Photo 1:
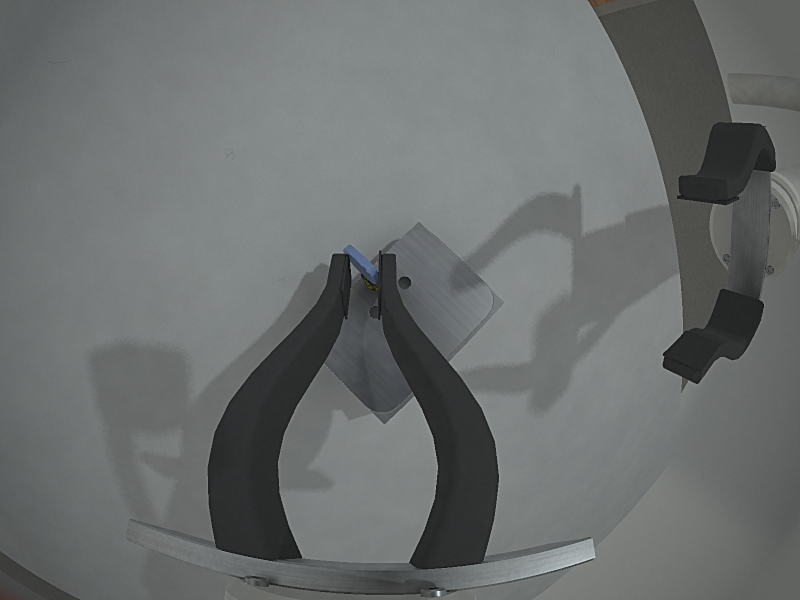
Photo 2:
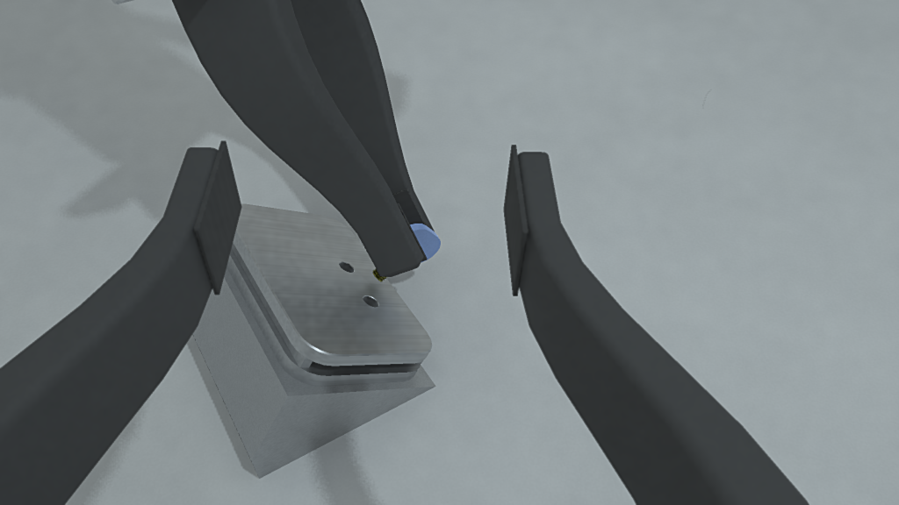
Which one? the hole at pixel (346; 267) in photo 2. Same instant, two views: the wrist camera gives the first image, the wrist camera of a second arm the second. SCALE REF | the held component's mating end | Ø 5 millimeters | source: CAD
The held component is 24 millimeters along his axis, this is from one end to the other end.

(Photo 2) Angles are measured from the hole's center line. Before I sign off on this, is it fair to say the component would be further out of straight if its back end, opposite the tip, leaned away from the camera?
Yes
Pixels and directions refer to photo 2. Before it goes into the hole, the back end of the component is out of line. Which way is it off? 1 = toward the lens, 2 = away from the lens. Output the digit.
2
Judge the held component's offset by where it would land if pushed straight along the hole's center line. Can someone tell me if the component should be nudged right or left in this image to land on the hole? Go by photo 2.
It should be nudged left.
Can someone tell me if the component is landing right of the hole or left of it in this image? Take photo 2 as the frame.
It's landing right of it.
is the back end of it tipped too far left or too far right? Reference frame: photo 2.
right
